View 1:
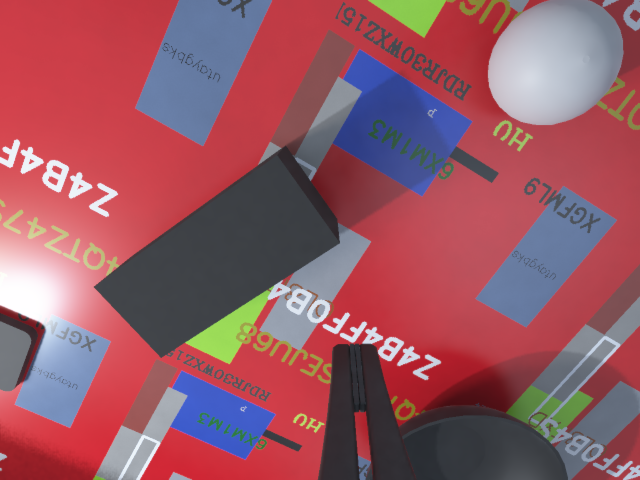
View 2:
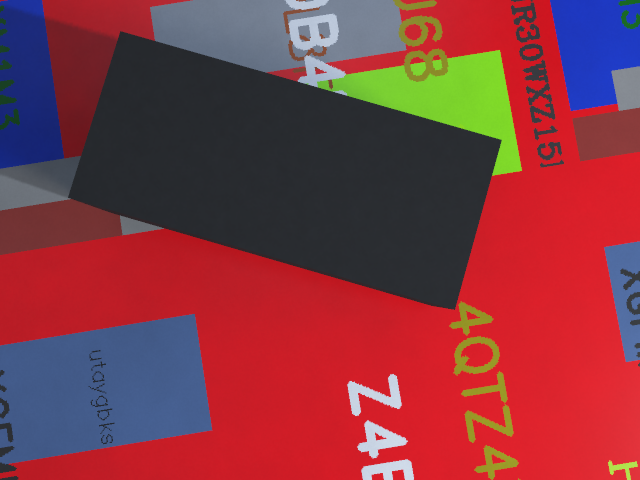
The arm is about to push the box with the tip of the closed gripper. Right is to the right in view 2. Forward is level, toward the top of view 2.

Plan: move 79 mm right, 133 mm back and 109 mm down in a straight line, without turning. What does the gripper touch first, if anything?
Nothing
